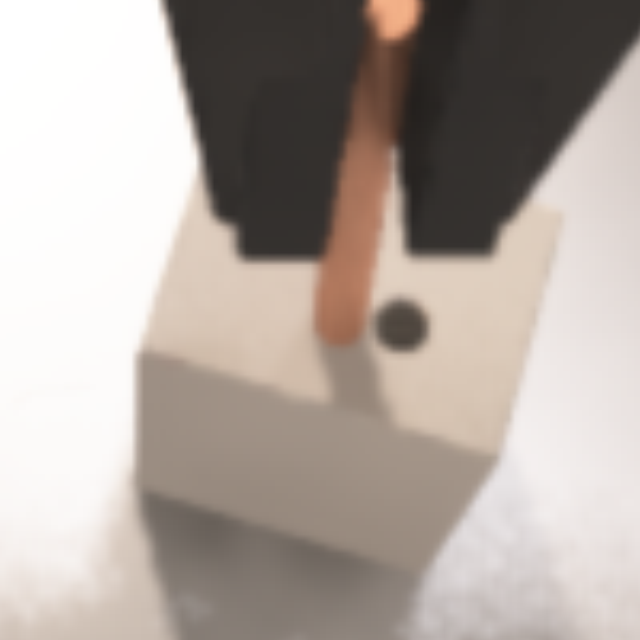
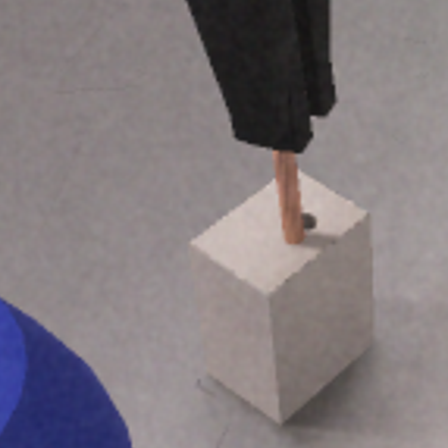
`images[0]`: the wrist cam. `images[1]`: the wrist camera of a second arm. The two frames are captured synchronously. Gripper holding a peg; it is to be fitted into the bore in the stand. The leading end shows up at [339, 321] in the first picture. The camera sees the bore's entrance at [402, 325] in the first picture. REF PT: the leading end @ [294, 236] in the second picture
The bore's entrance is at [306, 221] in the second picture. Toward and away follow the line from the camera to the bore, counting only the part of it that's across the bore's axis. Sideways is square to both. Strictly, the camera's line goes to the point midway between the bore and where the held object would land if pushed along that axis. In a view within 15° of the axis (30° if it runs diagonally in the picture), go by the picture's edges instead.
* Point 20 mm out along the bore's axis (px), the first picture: [442, 224]
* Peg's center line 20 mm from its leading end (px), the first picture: [352, 219]
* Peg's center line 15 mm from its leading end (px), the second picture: [287, 184]
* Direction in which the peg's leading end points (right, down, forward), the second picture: [-0.06, 0.71, 0.70]
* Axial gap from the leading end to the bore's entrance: 0.3 mm
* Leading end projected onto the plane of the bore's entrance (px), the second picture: [294, 237]
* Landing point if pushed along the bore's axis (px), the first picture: [338, 322]

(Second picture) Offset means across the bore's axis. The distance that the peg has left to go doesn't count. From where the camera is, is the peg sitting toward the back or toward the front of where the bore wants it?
front

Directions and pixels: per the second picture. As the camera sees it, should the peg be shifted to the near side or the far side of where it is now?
the far side

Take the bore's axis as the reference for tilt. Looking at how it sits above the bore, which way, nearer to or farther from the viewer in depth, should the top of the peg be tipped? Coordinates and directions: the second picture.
Away from the viewer

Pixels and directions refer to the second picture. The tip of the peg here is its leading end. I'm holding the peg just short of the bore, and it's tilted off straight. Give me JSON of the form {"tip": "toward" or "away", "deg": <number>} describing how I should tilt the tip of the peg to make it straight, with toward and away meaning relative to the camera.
{"tip": "toward", "deg": 3}

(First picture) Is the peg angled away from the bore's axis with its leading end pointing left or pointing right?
Right

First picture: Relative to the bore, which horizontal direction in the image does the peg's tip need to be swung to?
Left
